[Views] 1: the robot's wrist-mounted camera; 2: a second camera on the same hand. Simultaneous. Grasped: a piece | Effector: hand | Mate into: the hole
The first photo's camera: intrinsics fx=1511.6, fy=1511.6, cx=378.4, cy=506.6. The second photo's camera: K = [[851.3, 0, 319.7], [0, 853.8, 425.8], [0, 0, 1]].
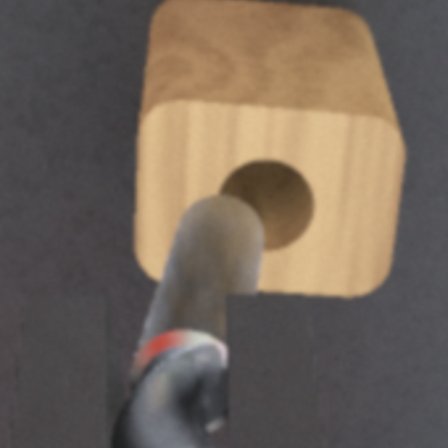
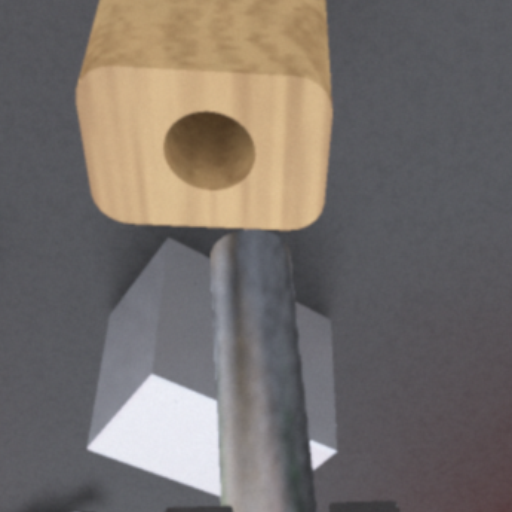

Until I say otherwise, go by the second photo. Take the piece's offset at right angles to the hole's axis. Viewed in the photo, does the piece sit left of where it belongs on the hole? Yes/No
No

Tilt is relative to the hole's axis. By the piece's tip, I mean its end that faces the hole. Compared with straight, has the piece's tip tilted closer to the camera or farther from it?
Closer to the camera.

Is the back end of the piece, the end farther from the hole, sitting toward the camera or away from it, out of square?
Away from it

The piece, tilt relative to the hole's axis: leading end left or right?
left

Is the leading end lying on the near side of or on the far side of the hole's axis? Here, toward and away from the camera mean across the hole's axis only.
far side

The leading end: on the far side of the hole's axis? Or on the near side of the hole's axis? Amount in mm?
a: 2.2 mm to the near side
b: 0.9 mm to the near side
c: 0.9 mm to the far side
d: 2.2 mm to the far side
d
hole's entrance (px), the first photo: (265, 205)
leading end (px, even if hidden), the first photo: (221, 235)
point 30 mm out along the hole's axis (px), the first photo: (274, 322)
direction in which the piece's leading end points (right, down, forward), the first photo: [-0.02, -0.45, 0.89]
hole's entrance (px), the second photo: (209, 152)
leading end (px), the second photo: (250, 251)
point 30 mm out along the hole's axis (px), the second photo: (194, 326)
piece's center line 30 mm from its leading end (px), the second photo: (267, 480)
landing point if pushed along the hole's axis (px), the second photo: (252, 171)
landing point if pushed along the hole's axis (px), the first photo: (220, 181)
